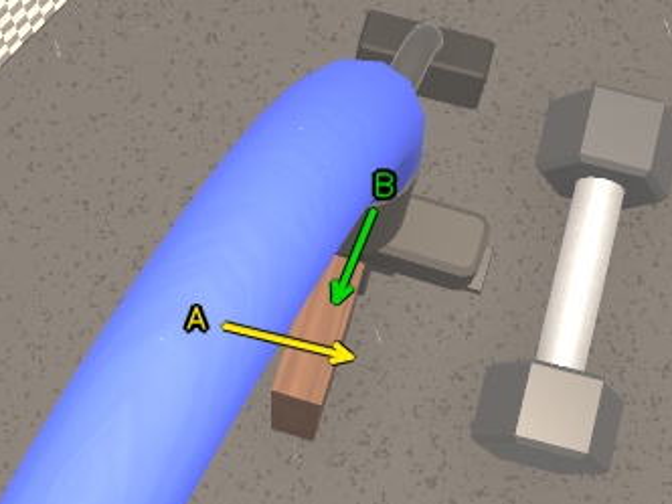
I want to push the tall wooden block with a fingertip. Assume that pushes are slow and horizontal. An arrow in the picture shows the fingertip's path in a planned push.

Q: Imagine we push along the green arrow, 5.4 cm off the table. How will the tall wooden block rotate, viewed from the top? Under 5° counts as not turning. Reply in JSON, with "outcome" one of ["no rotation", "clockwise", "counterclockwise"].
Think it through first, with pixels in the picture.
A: The push goes from [373, 211] to [336, 300].
In the picture, it goes mostly down.
The center of mass is at [315, 351].
The push's line passes through the center of mass.
Pushing down, through the center of mass, slides it with almost no turn.
Answer: {"outcome": "no rotation"}
